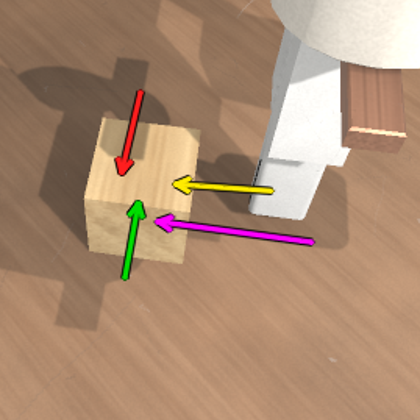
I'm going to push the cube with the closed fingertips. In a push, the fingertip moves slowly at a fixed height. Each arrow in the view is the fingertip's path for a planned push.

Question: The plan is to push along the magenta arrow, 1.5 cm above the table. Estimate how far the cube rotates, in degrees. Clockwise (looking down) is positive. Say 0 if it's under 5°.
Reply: 24
